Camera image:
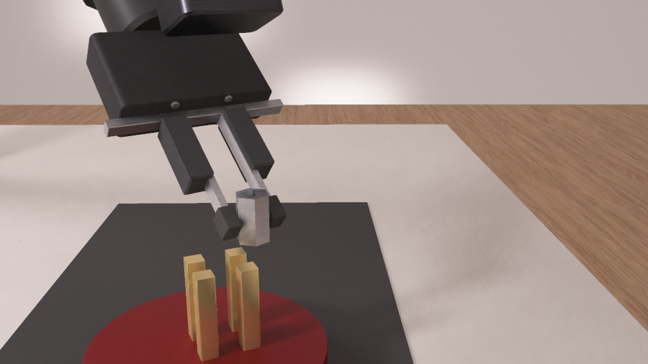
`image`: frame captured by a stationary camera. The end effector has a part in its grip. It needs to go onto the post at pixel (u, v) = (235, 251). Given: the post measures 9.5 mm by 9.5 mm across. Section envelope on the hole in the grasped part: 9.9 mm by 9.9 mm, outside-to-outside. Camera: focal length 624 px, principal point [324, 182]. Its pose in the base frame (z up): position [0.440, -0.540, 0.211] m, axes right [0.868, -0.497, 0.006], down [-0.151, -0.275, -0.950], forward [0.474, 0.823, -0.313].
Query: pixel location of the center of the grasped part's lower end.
[253, 240]
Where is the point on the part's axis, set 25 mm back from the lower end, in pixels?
[252, 197]
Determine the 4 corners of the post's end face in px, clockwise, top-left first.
[224, 249], [241, 246], [246, 253], [229, 256]
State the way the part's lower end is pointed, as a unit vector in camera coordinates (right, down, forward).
[-0.01, 0.95, 0.31]
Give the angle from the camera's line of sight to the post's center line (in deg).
66°
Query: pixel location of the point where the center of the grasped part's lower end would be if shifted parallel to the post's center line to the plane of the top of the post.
[253, 245]
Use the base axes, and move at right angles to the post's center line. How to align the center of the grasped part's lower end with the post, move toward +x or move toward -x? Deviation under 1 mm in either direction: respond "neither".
-x
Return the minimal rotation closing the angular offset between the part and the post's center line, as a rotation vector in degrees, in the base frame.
[0, 0, 0]
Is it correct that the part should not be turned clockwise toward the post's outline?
No
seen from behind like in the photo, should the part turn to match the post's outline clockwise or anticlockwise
clockwise
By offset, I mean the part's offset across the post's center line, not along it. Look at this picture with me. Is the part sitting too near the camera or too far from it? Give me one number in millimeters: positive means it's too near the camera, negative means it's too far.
-7.5 mm
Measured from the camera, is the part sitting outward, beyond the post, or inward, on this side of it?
Outward
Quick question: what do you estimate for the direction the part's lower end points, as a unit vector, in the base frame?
[0.00, 0.00, -1.00]
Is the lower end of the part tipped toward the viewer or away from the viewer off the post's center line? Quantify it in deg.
0°
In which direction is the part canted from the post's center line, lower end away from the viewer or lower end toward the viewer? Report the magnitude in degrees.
0°
